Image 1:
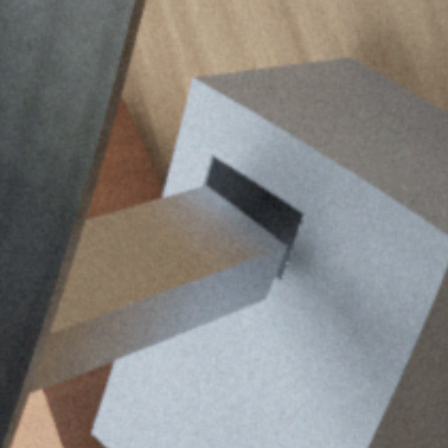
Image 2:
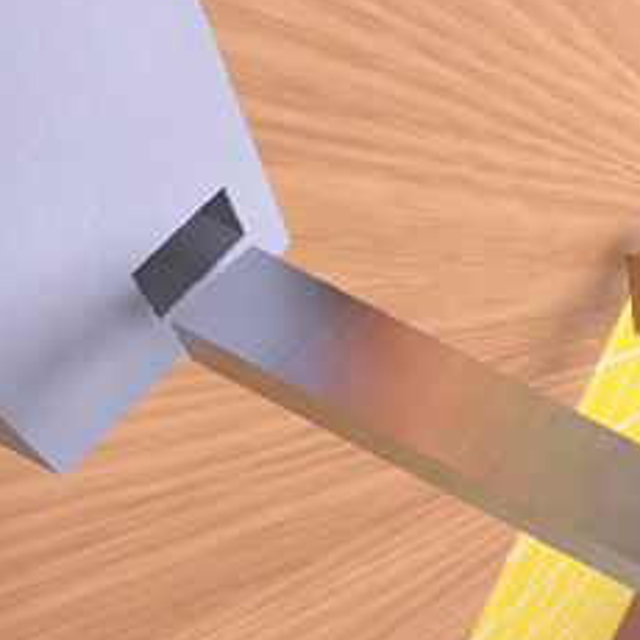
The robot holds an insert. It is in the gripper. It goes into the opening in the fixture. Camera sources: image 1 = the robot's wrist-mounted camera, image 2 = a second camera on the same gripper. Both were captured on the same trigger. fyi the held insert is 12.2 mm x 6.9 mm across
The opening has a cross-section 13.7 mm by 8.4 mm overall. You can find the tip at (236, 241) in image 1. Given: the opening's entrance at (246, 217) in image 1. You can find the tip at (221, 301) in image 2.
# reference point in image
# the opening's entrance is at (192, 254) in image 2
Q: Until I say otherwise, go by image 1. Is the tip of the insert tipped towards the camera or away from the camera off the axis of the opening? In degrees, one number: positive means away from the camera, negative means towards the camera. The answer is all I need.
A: -1.2
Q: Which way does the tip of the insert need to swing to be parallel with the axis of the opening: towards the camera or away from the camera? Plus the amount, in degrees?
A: Away, 1.2 degrees
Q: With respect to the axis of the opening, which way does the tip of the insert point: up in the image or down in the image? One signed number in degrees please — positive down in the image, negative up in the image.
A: -1.7
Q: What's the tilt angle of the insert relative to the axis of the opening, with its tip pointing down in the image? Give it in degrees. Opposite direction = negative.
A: -1.7
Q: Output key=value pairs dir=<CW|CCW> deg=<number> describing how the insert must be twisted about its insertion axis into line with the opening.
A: dir=CCW deg=3.4
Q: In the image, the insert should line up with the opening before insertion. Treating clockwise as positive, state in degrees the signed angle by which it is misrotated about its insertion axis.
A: +3.4°
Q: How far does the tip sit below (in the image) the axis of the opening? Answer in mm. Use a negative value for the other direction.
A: 2
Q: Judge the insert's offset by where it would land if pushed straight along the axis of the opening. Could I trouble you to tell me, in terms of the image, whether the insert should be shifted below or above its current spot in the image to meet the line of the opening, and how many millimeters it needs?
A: Above, 2 mm
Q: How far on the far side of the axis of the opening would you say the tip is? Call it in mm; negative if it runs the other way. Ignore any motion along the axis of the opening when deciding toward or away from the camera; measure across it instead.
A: -2
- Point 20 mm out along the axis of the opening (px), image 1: (134, 248)
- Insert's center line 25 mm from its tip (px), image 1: (80, 295)
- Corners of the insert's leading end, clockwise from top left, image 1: (205, 185), (286, 246), (266, 299), (189, 236)
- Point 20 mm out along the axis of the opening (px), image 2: (354, 339)
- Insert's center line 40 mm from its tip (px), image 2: (549, 471)
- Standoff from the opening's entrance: 6 mm
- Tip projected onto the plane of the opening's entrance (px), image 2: (170, 274)
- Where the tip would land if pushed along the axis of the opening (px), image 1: (268, 232)
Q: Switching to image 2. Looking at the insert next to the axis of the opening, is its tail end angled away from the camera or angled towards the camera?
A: Towards
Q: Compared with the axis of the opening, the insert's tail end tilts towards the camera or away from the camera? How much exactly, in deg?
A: Towards, 2.0 degrees
